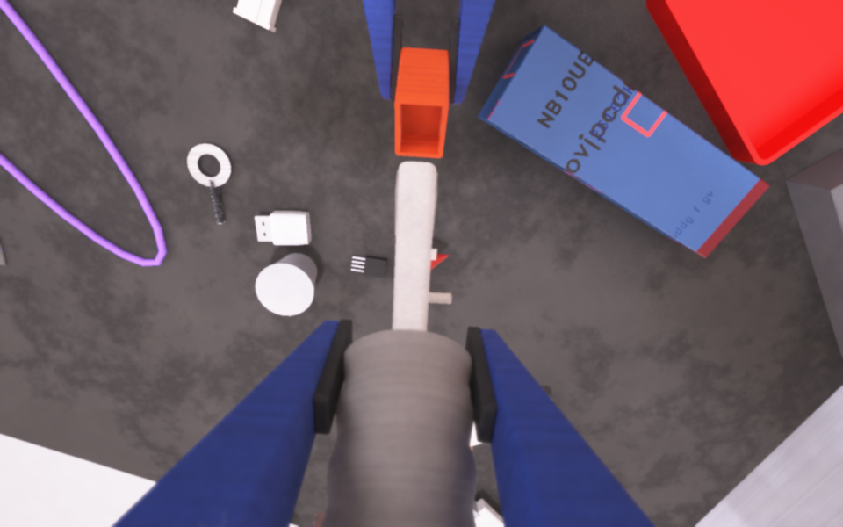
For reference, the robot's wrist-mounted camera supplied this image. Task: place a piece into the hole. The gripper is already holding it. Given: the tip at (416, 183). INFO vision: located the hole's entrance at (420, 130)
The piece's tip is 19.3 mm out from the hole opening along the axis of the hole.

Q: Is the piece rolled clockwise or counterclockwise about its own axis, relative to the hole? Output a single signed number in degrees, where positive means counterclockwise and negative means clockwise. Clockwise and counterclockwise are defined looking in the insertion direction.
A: 0.0
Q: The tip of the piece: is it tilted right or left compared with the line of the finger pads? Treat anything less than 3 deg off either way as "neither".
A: neither
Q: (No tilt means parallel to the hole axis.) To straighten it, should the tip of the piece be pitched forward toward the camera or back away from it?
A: The tip should be pitched forward toward the camera.
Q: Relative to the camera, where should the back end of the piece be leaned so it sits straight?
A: Away from the camera
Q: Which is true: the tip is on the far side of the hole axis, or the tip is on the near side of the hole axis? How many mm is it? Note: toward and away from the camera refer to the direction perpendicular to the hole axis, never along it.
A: far side, 0.8 mm
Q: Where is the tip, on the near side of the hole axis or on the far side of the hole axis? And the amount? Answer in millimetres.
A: far side, 0.8 mm
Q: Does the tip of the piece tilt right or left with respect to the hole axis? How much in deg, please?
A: left, 0.5 deg
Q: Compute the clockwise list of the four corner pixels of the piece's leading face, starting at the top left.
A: (403, 166), (431, 168), (428, 199), (402, 198)
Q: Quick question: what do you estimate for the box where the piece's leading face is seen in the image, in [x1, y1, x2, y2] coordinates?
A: [402, 166, 431, 199]
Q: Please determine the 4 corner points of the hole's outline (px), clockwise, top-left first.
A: (399, 103), (443, 106), (438, 154), (399, 152)
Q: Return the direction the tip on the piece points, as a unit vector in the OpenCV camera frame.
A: [0.03, -0.80, 0.60]
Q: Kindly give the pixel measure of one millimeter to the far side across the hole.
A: 2.9
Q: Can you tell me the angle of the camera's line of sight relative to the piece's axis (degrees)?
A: 42.5 deg
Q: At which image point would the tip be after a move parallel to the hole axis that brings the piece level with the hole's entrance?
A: (419, 132)
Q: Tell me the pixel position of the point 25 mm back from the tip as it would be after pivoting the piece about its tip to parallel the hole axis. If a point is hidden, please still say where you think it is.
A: (411, 266)
